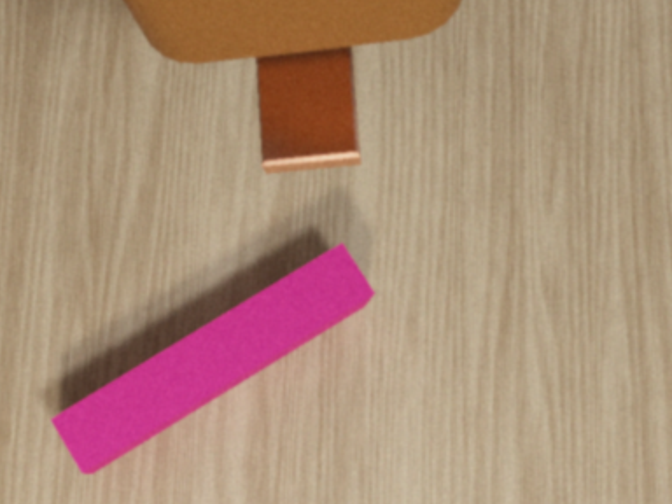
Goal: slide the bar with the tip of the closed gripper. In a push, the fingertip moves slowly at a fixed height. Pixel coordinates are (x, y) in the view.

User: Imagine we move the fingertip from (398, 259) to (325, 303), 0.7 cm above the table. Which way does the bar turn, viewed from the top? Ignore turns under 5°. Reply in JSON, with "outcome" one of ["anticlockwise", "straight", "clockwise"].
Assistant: {"outcome": "straight"}
